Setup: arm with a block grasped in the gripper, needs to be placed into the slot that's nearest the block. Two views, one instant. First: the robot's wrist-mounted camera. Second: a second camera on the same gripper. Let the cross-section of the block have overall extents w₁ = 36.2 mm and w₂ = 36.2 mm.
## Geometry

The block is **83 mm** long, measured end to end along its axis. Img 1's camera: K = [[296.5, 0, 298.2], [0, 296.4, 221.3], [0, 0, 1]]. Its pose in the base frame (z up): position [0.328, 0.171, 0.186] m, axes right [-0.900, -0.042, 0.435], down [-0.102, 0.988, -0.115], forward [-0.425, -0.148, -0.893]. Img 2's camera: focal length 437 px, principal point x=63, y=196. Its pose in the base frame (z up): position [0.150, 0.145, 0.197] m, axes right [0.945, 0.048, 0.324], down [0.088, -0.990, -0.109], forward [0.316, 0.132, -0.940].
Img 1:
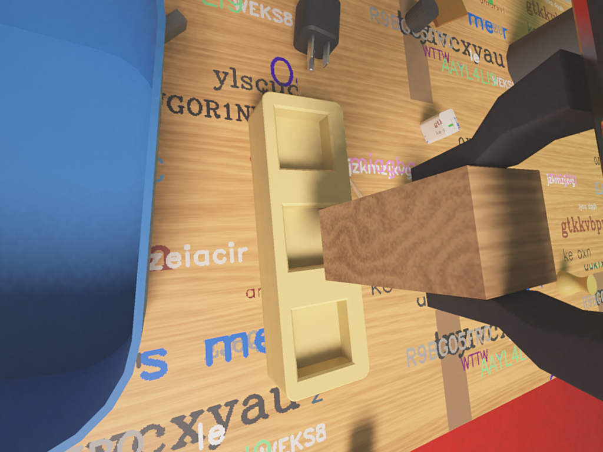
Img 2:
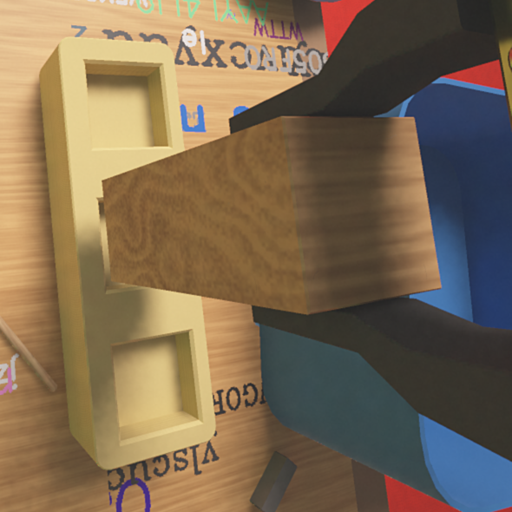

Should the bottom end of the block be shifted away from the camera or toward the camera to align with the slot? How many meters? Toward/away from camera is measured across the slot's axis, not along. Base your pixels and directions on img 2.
Away, 0.009 m
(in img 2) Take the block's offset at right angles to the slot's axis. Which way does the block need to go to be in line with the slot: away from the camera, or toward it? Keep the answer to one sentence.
It needs to go away from the camera.
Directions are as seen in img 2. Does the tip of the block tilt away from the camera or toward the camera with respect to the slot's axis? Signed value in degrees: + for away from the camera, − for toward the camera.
0
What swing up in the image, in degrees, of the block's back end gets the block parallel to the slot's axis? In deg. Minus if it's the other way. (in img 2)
0
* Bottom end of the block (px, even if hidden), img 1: x=350, y=242
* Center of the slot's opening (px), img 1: x=315, y=235
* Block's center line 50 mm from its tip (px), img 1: x=425, y=235
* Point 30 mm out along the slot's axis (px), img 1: x=343, y=231
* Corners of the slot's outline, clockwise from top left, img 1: x=283, y=205, x=337, y=204, x=343, y=263, x=289, y=270
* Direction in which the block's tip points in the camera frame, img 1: [-0.43, 0.12, 0.89]
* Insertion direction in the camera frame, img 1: [-0.43, 0.12, 0.89]
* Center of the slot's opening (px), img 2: x=143, y=241
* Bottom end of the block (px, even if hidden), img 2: x=150, y=226
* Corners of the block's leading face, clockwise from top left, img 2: x=102, y=181, x=185, y=177, x=195, y=268, x=111, y=279
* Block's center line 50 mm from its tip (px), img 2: x=246, y=217
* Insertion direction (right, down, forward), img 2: [-0.32, 0.11, 0.94]
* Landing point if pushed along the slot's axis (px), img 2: x=122, y=228
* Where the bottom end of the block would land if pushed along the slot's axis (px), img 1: x=328, y=244
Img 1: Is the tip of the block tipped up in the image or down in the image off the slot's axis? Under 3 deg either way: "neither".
neither
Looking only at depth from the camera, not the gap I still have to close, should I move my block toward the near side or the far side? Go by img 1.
Toward the near side.
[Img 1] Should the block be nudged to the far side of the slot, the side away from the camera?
No
